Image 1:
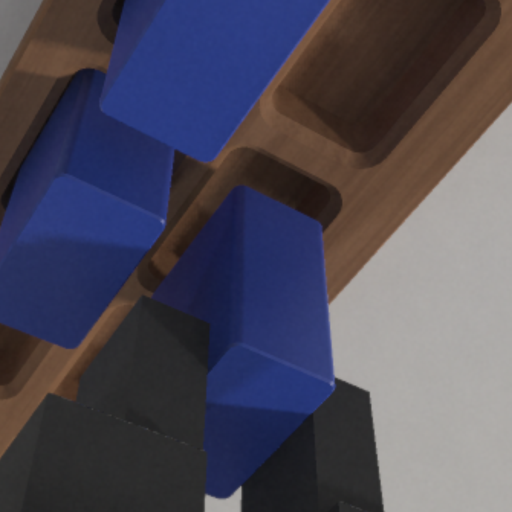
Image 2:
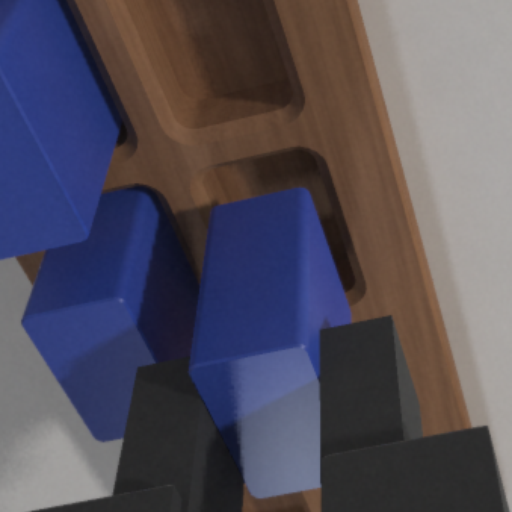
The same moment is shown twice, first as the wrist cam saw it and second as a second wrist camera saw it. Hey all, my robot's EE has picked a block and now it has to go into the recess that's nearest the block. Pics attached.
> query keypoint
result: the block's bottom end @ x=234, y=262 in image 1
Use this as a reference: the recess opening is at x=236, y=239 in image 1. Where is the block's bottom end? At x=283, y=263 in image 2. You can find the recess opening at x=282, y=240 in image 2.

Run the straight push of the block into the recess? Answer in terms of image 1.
Yes. It's lined up and straight, so push it straight in.
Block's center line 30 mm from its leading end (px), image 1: x=230, y=393
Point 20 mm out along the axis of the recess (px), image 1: x=234, y=318
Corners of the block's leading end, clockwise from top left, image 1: x=237, y=180, x=325, y=223, x=231, y=335, x=147, y=299
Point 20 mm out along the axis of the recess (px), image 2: x=279, y=318
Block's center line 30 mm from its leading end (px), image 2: x=279, y=393
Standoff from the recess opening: 5 mm
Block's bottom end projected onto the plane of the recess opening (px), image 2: x=284, y=244
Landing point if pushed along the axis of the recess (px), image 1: x=234, y=243
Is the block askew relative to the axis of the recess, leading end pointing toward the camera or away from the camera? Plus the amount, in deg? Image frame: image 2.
0°
